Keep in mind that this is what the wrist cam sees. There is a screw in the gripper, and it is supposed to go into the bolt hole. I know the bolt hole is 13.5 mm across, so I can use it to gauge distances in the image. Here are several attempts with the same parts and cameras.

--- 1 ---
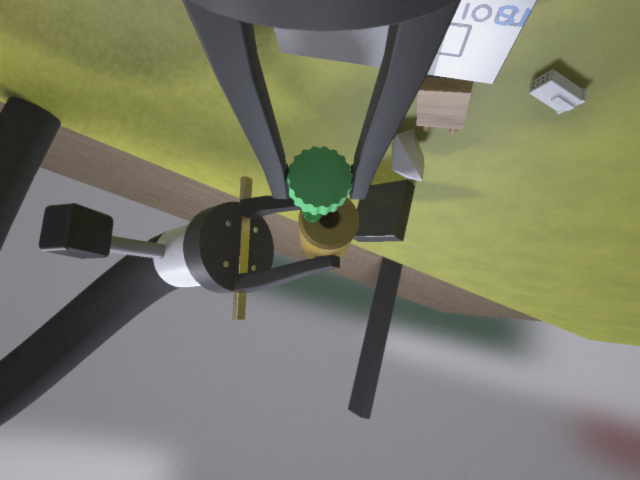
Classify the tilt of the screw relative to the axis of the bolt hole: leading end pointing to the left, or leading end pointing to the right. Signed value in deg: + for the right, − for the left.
-2.8
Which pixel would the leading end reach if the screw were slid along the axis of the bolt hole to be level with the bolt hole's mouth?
(312, 216)
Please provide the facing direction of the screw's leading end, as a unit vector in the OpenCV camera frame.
[-0.08, 0.21, 0.97]

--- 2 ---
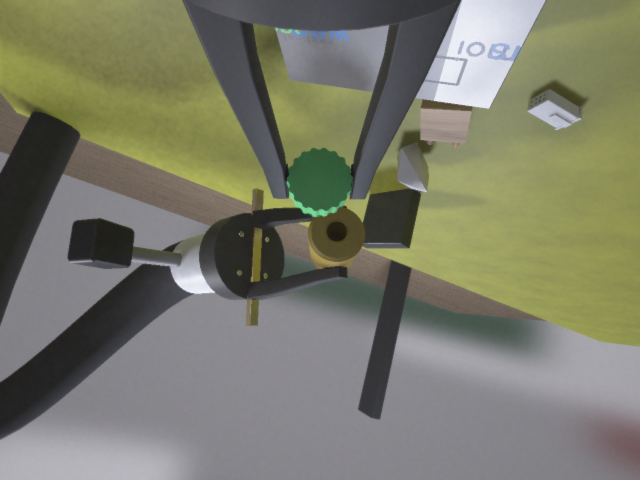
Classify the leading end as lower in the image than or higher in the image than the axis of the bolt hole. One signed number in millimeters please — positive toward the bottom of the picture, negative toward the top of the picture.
-9
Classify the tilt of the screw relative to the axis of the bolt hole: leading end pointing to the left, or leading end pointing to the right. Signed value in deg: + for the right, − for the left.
-2.3
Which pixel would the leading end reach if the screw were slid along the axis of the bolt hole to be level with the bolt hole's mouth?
(316, 217)
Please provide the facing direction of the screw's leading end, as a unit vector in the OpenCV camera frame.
[-0.05, 0.13, 0.99]

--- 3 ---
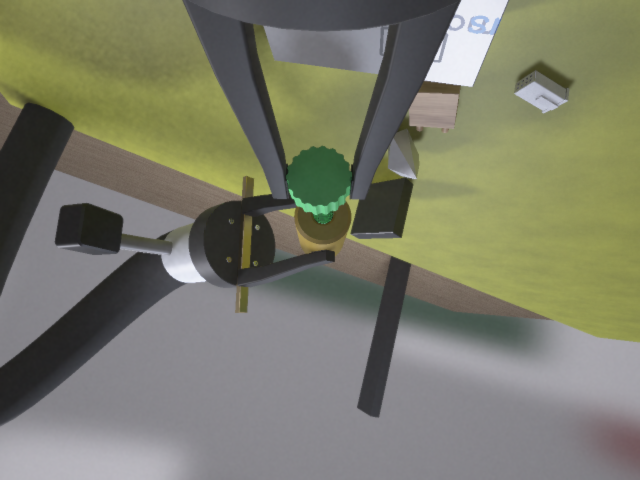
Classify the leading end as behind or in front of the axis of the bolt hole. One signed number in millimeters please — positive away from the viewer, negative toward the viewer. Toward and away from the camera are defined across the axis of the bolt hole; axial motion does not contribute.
-6
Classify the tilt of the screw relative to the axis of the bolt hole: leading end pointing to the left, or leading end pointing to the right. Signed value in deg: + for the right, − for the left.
3.1
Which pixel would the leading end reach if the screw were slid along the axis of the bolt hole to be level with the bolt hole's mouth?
(323, 222)
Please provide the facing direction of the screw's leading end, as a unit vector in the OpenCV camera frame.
[0.05, 0.24, 0.97]

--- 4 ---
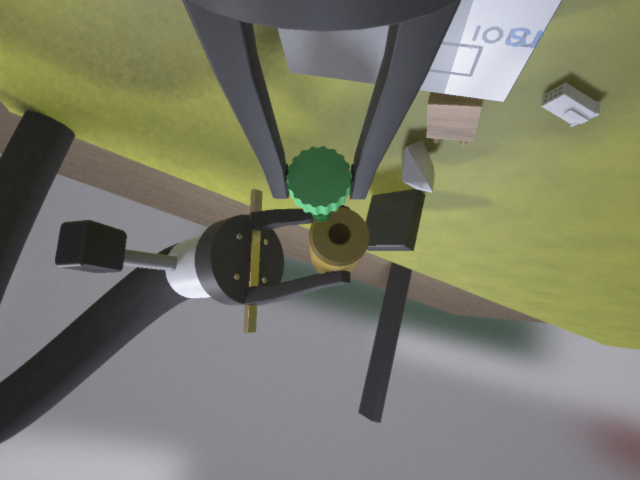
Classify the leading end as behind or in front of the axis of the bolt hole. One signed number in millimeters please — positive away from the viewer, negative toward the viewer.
8
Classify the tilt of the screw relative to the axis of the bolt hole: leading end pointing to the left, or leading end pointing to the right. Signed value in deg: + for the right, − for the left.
1.8
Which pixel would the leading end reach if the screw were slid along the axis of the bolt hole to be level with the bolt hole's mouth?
(321, 217)
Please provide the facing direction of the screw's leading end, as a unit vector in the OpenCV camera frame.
[0.03, 0.22, 0.98]

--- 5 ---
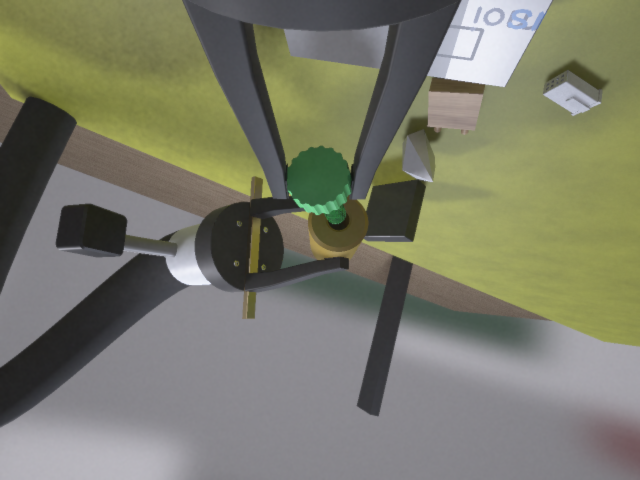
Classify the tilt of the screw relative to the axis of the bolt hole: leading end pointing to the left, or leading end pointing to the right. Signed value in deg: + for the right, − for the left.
12.1
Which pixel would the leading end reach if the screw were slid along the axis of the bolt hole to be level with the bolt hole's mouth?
(335, 218)
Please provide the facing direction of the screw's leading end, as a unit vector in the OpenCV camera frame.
[0.20, 0.24, 0.95]

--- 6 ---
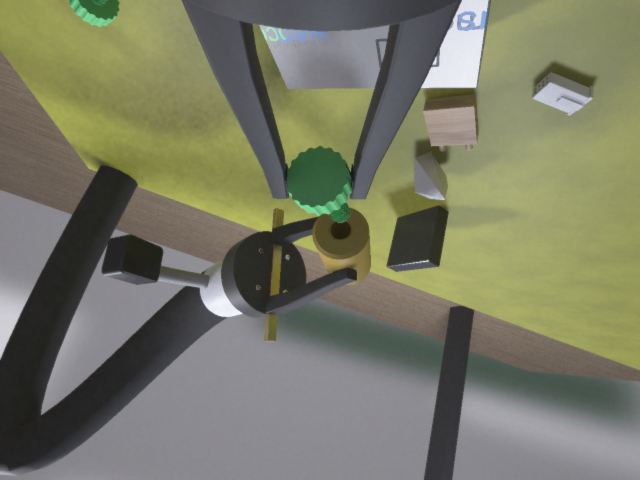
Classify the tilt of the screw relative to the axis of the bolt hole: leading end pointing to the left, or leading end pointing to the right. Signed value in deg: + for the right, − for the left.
7.4
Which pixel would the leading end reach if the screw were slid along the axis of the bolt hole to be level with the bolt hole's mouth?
(344, 228)
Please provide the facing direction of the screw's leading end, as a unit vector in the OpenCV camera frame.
[0.25, 0.22, 0.94]

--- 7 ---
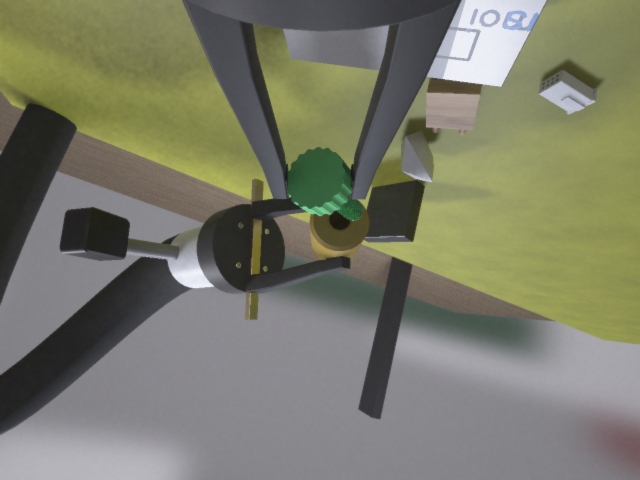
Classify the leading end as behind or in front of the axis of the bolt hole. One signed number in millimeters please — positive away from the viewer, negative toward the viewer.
2
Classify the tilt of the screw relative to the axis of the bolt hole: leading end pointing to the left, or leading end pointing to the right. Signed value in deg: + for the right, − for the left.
23.3
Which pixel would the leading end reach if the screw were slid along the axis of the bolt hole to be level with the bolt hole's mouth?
(351, 218)
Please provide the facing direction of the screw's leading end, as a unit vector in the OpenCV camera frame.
[0.40, 0.20, 0.89]

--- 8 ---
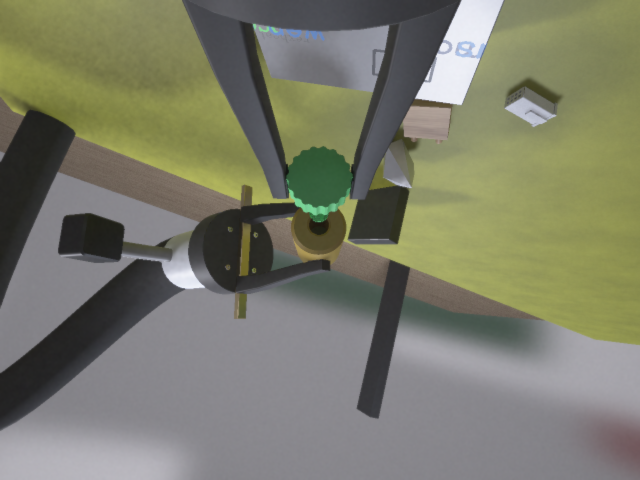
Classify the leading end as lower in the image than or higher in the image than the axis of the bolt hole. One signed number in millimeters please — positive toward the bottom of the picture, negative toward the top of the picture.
0
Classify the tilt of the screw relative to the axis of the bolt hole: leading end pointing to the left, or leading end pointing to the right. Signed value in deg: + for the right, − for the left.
0.0
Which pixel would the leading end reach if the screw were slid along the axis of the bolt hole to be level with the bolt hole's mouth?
(319, 224)
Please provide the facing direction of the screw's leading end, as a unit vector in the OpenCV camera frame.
[-0.01, 0.21, 0.98]
